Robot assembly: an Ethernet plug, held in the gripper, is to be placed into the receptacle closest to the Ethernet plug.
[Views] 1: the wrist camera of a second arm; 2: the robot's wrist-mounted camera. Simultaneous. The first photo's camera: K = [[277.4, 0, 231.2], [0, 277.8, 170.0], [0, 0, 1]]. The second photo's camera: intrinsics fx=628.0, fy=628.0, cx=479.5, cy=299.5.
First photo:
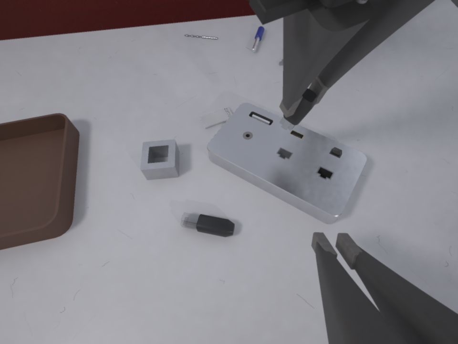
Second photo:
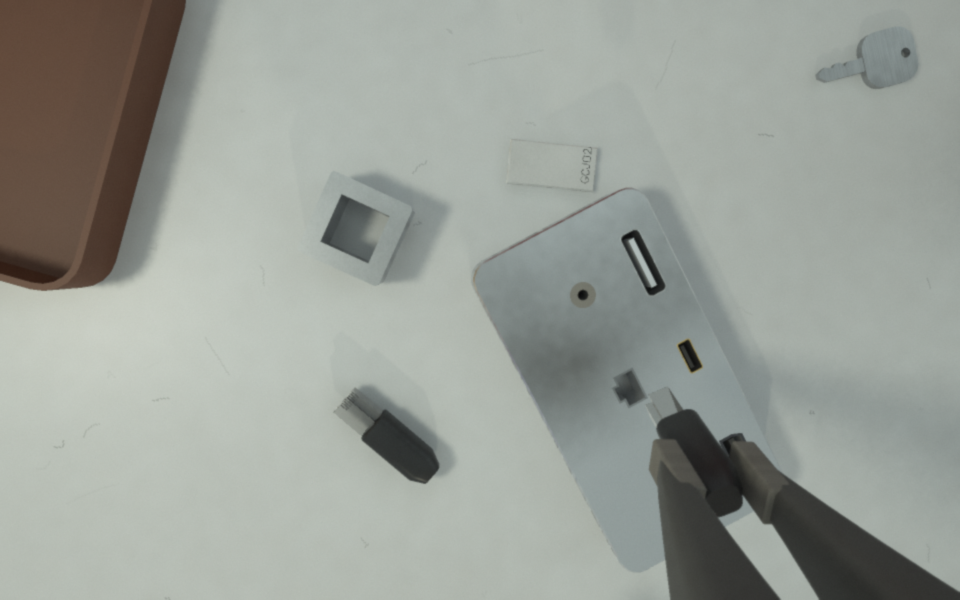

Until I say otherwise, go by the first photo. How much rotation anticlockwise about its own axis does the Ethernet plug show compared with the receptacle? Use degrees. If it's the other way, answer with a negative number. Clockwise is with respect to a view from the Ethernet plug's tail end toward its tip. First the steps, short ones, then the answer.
Across its tip, its midline runs from [281, 119] to [292, 128]
Matched to the receptacle, that would run from [281, 120] to [292, 127]
So it's rolled about 2° clockwise
Final answer: -2
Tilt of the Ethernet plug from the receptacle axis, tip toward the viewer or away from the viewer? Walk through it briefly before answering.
Tip at [286, 123]
30 mm back along its center line: [300, 106]
If it were straight, that would be at [292, 97]
The difference has a component of 6.7 px toward the viewer
At about 1.0 px/mm, that's 6.7 / 1.0 = 6.7 mm
Its tail end leans asin(6.7 / 30) = 13° that way, so its tip points away from the viewer
Final answer: Away
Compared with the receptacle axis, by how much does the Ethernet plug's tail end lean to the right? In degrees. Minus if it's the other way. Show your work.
Tip at [286, 123]
30 mm back along its center line: [300, 106]
If it were straight, that would be at [292, 97]
The difference has a component of 9.7 px to the right
At about 1.39 px/mm, that's 9.7 / 1.39 = 7.0 mm
Its tail end leans asin(7.0 / 30) = 13° that way, so its tip points to the left
Final answer: 13
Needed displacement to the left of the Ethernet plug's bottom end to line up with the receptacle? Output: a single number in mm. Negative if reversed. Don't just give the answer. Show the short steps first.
Tip at [286, 123], receptacle at [284, 153]
Gap along the axis ≈ 40.2 mm
Pushed straight in, it lands at [281, 151]
Its miss has a component of 3.6 px to the left
Scale that way ≈ 1.07 px/mm
Offset = 3.6 / 1.07 = 3.4 mm
Final answer: -3.4
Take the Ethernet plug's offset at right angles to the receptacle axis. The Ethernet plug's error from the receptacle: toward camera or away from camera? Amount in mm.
Away from camera, 1.2 mm.
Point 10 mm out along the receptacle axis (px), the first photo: [286, 147]
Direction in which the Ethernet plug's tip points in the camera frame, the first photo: [-0.13, 0.25, 0.96]
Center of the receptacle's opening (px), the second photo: [630, 388]
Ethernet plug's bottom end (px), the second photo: [663, 403]
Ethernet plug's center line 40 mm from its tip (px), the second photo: [714, 484]
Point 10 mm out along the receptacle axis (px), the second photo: [638, 393]
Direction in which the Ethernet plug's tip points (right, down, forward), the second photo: [-0.07, -0.38, 0.92]
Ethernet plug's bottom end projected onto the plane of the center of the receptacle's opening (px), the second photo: [626, 379]
